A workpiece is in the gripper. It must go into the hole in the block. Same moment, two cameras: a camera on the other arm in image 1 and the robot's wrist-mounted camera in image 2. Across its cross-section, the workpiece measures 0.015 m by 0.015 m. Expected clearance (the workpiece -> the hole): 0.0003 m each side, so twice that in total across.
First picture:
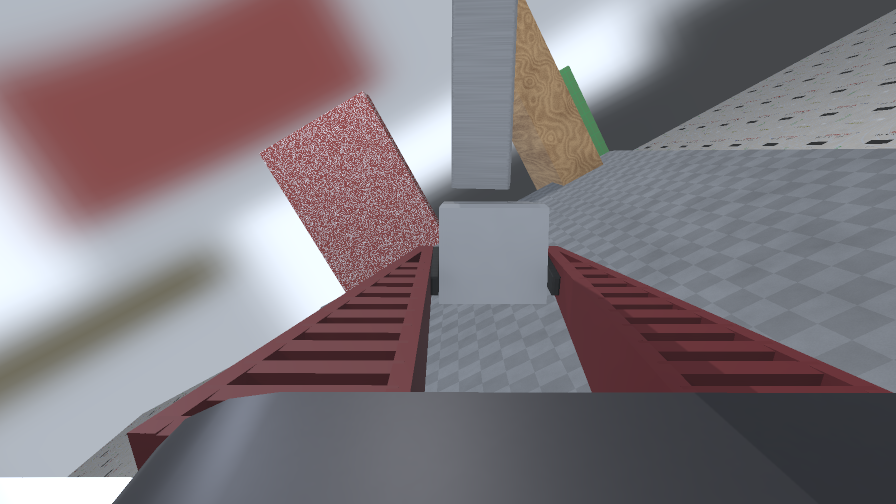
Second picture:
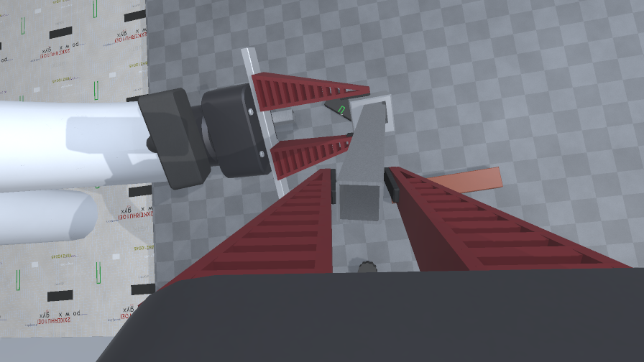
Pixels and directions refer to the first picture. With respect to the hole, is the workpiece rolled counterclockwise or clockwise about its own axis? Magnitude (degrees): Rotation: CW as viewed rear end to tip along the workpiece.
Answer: 9° clockwise
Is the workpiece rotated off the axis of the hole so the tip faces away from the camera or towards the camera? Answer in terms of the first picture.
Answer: away
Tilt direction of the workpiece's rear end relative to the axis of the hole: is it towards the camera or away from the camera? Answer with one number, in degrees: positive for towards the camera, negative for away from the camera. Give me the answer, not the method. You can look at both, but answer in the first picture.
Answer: 9
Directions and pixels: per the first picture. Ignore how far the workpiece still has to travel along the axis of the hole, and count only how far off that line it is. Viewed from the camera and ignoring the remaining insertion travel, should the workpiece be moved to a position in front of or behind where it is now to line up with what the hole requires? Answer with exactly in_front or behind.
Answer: behind
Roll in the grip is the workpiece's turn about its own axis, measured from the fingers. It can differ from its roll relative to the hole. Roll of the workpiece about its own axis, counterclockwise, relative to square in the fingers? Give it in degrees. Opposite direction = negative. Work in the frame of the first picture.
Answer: 0
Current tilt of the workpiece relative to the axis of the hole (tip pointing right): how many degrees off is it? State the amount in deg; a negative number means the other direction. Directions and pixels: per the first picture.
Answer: -1
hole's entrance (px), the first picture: (482, 202)
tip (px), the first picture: (482, 184)
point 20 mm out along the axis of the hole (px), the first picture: (482, 127)
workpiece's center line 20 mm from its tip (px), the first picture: (483, 107)
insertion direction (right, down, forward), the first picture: [0.00, 0.99, 0.13]
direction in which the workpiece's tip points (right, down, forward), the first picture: [0.00, 0.96, 0.29]
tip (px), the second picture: (374, 115)
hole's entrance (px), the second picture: (375, 114)
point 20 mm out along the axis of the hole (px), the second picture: (379, 119)
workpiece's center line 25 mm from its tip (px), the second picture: (372, 123)
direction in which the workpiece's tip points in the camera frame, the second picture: [0.18, -0.39, 0.90]
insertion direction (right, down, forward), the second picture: [0.02, -0.37, 0.93]
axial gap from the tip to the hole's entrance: 4.8 mm
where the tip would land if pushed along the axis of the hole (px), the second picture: (373, 114)
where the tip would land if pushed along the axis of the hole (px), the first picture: (481, 202)
